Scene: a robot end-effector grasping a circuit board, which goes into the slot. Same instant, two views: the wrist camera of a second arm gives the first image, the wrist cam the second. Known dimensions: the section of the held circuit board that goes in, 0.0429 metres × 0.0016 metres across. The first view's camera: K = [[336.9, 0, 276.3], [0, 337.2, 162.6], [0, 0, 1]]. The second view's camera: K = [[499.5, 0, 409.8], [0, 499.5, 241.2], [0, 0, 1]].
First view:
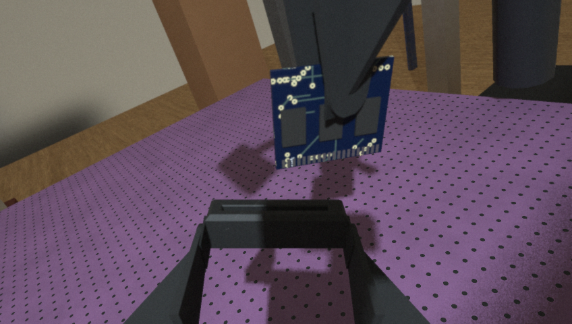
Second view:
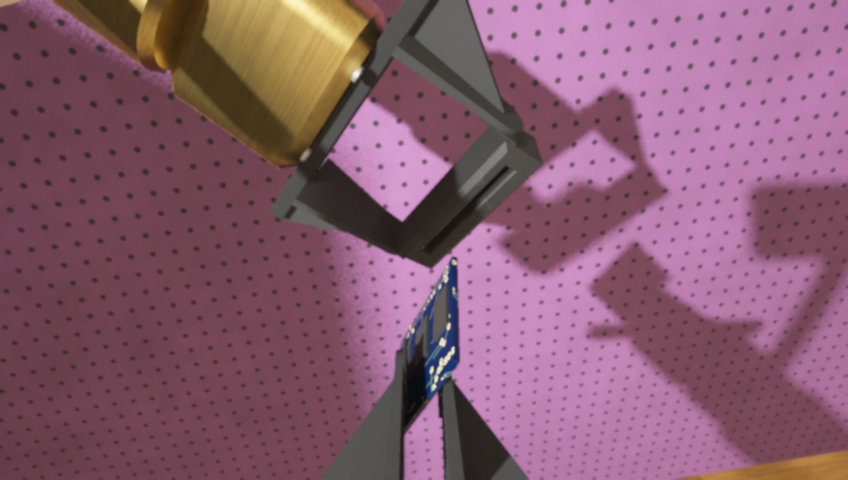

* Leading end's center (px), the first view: x=329, y=160
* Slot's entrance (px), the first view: x=275, y=207
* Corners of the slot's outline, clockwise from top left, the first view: x=222, y=205, x=327, y=205, x=328, y=209, x=221, y=209
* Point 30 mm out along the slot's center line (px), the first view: x=275, y=141
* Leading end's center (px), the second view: x=427, y=302
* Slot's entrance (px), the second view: x=463, y=214
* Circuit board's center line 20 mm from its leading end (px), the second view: x=425, y=352
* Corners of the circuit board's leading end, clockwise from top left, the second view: x=452, y=256, x=457, y=257, x=406, y=341, x=401, y=340
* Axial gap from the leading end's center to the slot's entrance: 23 mm
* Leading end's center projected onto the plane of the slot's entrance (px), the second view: x=424, y=250
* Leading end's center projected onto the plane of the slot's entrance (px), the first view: x=325, y=208
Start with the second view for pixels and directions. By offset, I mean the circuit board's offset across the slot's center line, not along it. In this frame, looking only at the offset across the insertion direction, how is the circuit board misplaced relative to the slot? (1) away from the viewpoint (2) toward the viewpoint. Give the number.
1
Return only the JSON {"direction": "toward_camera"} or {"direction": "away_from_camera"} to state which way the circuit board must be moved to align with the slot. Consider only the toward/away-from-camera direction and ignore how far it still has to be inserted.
{"direction": "toward_camera"}
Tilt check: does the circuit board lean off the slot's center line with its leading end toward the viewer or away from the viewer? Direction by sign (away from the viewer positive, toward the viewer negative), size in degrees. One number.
7
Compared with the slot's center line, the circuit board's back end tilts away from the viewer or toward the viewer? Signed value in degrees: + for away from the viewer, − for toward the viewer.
-7
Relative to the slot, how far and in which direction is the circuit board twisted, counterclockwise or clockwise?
It's twisted 13° counterclockwise.
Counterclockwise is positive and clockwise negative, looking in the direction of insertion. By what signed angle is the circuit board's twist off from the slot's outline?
+13°
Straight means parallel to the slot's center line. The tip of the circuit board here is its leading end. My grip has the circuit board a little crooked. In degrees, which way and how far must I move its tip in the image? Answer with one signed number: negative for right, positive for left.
3°
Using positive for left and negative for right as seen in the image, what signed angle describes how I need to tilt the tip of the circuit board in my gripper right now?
3°
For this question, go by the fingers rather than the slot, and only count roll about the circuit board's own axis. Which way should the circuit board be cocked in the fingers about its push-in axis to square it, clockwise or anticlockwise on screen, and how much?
anticlockwise, 23°
